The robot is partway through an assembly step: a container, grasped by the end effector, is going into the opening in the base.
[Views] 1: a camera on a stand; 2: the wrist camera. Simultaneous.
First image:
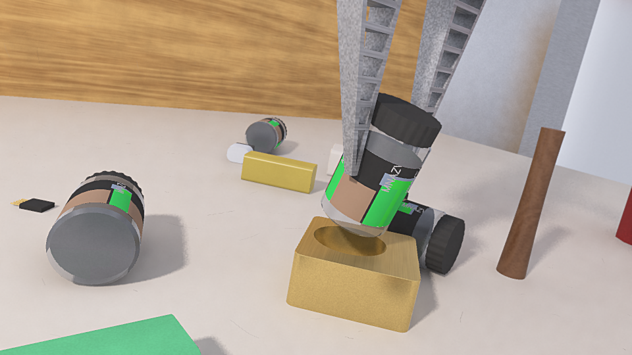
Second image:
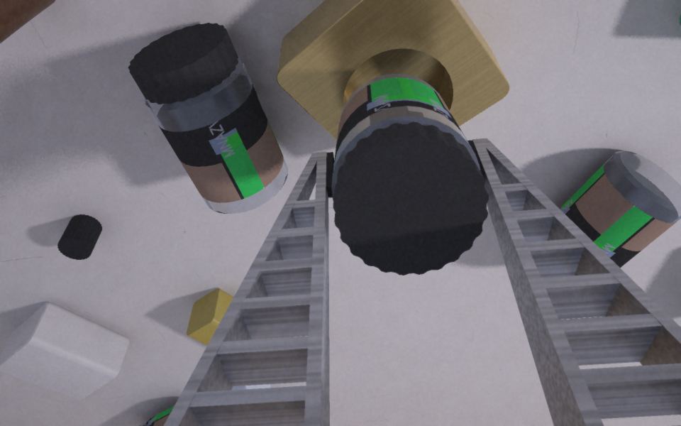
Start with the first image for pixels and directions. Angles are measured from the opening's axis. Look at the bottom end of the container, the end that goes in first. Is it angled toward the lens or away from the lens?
away
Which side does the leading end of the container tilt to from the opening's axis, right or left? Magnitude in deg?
left, 14 degrees
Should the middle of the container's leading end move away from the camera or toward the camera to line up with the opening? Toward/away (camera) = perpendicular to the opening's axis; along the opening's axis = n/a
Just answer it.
toward
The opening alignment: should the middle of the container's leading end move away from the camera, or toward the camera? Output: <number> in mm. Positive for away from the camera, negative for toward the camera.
-5.0
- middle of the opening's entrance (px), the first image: (350, 240)
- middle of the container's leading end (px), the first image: (352, 216)
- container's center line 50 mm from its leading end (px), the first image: (389, 145)
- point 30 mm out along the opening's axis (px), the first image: (359, 192)
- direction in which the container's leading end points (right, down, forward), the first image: [-0.38, 0.83, 0.40]
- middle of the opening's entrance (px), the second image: (398, 100)
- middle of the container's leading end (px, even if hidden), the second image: (393, 128)
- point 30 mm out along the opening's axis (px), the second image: (406, 144)
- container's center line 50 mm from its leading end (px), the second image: (403, 177)
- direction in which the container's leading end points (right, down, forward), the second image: [0.03, -0.45, 0.89]
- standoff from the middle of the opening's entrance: 13.0 mm
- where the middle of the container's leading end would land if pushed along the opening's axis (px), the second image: (390, 110)
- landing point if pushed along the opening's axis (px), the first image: (348, 236)
